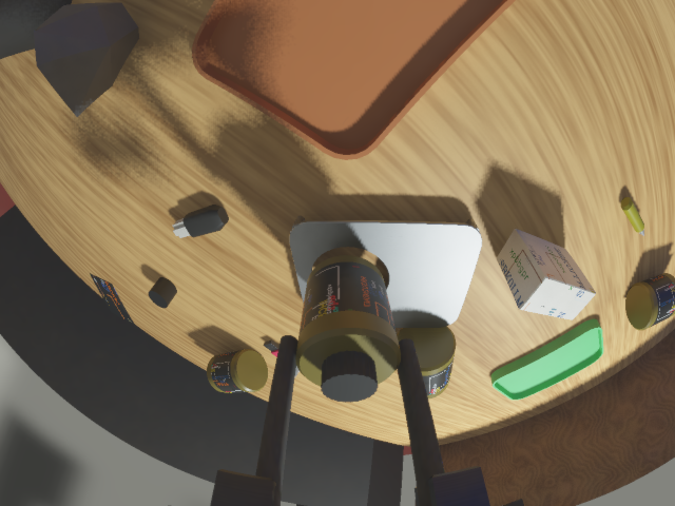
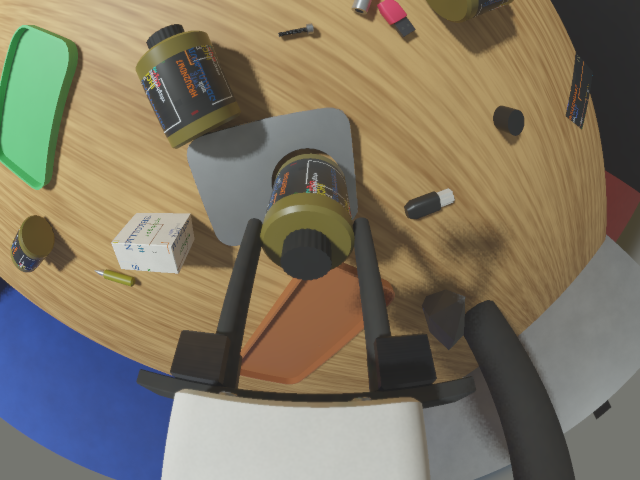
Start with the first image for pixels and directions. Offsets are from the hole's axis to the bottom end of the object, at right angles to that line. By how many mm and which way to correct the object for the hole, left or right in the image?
2.1 mm right
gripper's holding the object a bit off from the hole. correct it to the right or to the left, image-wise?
to the right
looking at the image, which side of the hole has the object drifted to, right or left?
left
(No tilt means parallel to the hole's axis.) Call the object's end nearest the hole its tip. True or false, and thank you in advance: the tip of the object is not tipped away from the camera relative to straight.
False
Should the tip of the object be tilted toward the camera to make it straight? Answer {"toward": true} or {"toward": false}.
{"toward": true}
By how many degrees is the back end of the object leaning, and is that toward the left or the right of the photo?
7.0°, toward the right.
